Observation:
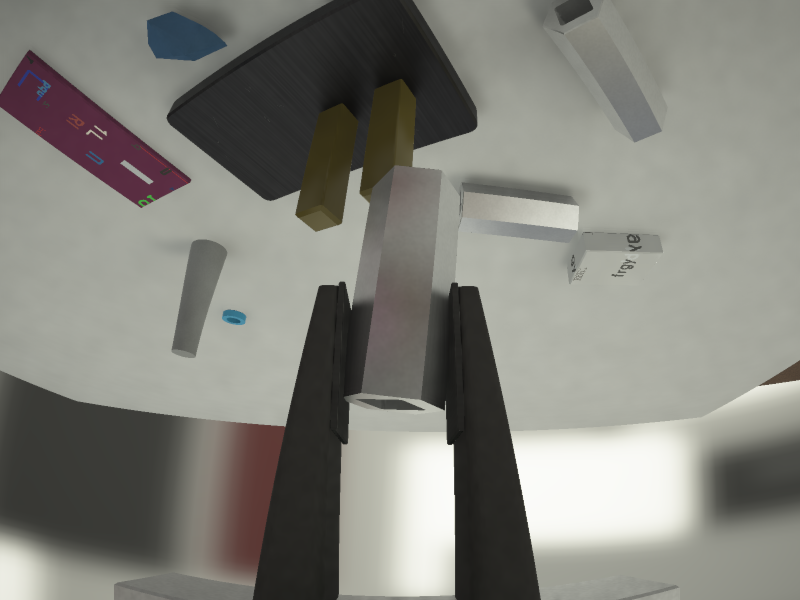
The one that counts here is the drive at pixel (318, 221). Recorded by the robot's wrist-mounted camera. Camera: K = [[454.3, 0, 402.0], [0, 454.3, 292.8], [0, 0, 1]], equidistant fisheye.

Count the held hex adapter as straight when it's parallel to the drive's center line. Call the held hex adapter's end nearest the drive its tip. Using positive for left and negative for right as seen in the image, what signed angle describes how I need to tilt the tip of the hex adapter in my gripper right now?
3°

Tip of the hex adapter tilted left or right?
Right

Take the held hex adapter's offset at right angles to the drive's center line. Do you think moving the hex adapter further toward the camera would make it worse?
Yes

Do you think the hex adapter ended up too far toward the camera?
Yes

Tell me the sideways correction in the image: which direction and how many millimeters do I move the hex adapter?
Left, 22.8 mm

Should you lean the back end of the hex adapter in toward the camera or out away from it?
toward
